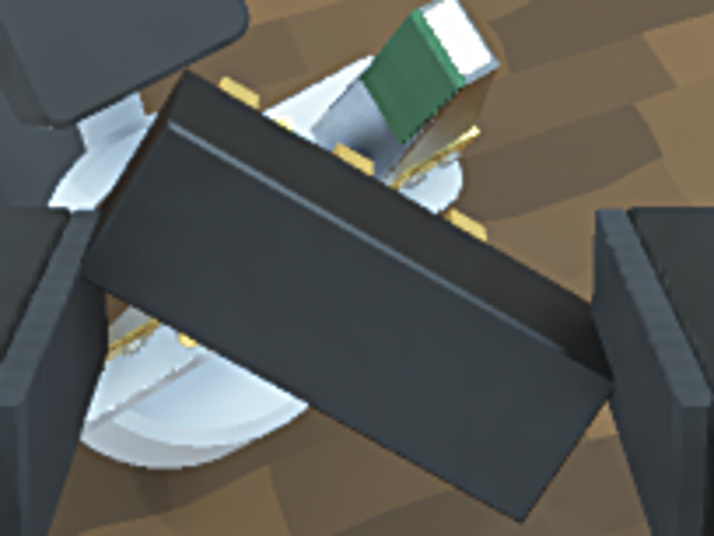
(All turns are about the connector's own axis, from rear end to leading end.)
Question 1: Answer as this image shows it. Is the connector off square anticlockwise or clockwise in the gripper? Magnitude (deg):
31° clockwise
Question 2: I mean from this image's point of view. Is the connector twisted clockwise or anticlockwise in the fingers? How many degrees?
31° clockwise
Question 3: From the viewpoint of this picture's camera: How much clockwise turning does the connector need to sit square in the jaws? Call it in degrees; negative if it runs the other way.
-31
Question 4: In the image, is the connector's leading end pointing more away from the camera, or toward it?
Away
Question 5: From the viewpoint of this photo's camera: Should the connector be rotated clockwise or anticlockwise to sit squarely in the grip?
Anticlockwise
